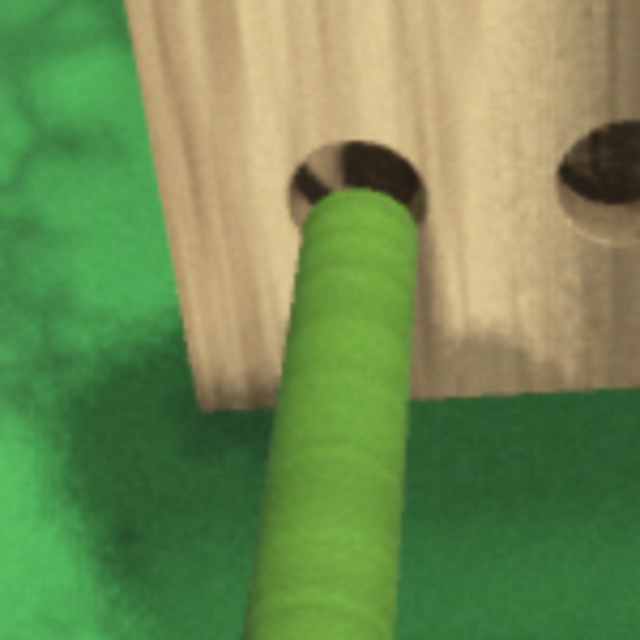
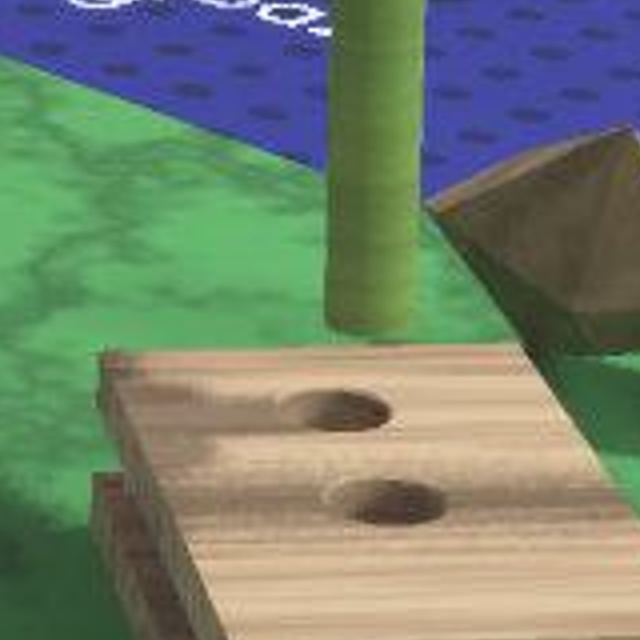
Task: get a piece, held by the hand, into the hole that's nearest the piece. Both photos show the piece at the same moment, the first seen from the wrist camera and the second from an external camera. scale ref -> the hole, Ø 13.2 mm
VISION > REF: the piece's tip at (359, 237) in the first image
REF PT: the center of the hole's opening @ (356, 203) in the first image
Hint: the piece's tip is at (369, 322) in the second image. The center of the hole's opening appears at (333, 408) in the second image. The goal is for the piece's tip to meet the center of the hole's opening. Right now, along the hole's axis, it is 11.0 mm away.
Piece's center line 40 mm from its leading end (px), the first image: (325, 565)
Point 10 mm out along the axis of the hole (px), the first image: (353, 261)
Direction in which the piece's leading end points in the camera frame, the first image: [0.09, -0.60, 0.80]
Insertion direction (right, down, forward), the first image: [0.05, -0.56, 0.83]
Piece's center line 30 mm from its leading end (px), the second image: (376, 67)
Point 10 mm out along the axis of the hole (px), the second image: (340, 328)
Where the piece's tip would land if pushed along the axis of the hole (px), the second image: (361, 410)
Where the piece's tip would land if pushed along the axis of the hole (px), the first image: (362, 174)
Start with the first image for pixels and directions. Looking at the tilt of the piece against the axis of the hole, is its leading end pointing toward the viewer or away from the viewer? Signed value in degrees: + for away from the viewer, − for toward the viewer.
-3
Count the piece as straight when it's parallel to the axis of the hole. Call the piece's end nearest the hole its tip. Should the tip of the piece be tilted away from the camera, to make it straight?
Yes
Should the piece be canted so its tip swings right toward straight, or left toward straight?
Left
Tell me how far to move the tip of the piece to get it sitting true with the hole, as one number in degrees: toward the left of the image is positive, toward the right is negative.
2°
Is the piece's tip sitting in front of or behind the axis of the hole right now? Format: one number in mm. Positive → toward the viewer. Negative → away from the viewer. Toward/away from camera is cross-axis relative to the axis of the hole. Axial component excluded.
3.3
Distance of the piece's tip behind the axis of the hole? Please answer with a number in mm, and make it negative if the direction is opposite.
-3.3
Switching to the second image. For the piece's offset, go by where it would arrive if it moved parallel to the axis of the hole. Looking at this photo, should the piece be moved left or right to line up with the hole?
It should be moved left.
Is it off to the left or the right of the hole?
right
